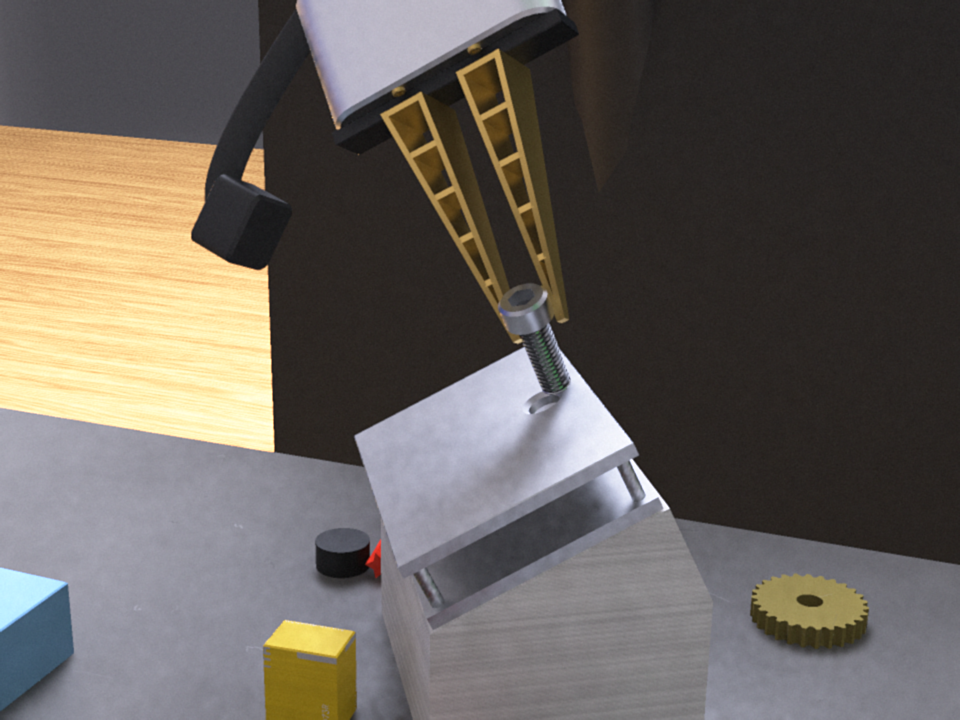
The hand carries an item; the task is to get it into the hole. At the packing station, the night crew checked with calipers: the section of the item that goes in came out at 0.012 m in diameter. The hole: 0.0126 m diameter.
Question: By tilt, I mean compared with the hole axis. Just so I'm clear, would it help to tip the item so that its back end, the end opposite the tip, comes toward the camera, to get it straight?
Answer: No

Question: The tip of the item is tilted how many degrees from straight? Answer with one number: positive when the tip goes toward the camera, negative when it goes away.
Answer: -12°

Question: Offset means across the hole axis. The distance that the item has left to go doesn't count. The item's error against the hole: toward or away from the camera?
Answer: Away

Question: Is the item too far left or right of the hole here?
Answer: right

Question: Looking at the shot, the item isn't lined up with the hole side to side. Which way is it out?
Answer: Right

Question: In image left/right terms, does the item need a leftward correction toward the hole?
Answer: Yes

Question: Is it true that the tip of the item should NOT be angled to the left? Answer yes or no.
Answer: yes
